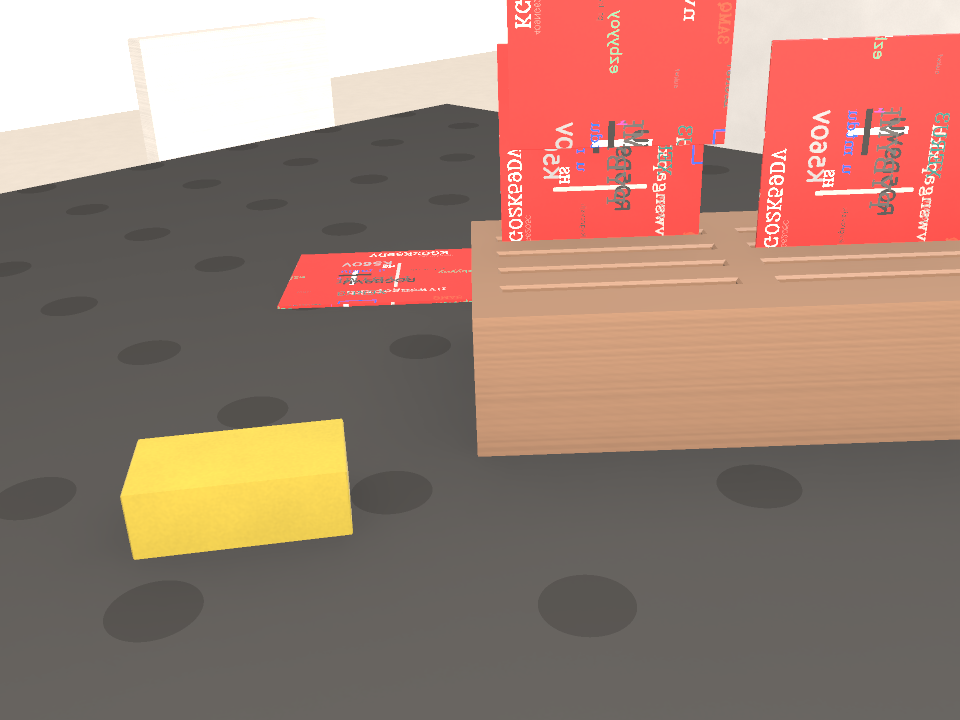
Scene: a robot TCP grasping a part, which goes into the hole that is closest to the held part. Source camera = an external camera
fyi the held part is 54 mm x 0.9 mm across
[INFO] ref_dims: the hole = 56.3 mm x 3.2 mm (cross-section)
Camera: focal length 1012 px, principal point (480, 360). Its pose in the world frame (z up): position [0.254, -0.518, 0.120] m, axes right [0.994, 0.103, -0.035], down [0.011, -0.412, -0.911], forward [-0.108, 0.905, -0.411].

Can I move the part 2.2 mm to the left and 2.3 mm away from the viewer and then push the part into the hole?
Not yet. That move goes the wrong way. Swing the part's top 6 degrees away from the viewer, pivoting on its tip. Roll it 2 degrees anticlockwise, as seen from its top. Shift the part 2.2 mm to the left and 2.3 mm toward the viewer. Then push it straight in.
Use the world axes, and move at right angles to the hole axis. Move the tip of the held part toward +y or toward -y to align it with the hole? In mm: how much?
-y, 2.2 mm
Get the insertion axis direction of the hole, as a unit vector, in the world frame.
[0.00, 0.00, -1.00]
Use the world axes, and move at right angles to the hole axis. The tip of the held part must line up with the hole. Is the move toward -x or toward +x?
-x
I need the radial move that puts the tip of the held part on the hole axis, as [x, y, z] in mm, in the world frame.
[-2.2, -2.2, 0.0]
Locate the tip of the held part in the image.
(616, 146)
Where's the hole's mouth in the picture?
(606, 250)
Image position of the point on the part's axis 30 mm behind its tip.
(620, 25)
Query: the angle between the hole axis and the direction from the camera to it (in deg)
72 degrees
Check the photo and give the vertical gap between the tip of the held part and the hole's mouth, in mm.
26.8 mm
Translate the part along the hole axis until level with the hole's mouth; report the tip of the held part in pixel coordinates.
(614, 247)
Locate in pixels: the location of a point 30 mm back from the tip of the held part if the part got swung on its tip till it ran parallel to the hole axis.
(619, 22)
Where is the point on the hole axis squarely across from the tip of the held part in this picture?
(607, 148)
